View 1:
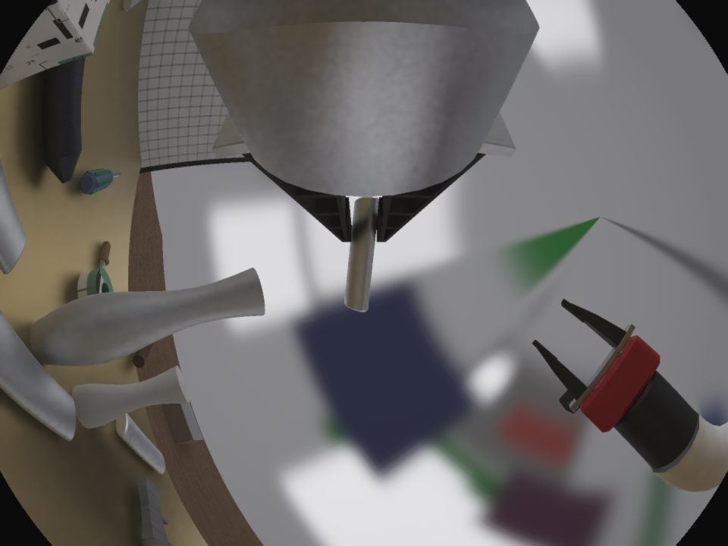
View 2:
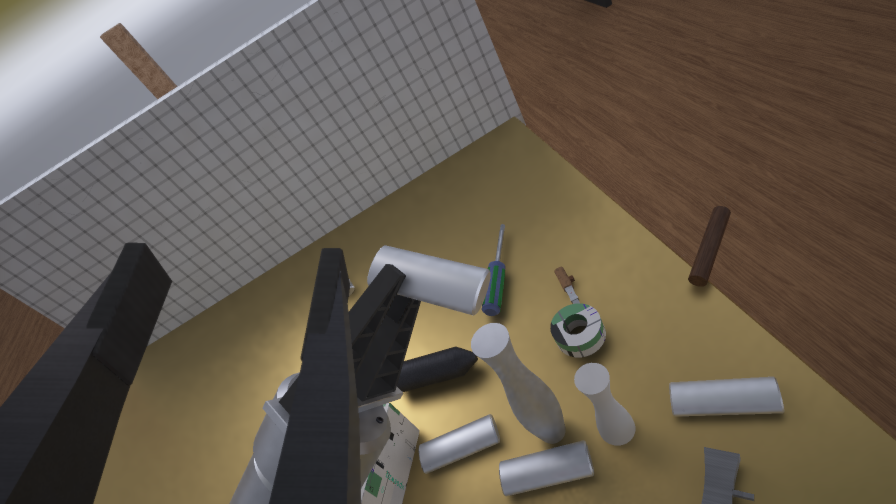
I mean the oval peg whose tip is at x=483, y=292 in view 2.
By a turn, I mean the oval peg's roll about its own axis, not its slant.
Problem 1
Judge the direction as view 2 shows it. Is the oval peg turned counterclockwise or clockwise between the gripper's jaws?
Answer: Clockwise

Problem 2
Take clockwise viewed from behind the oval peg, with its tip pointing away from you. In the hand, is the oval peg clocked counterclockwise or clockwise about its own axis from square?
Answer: Counterclockwise
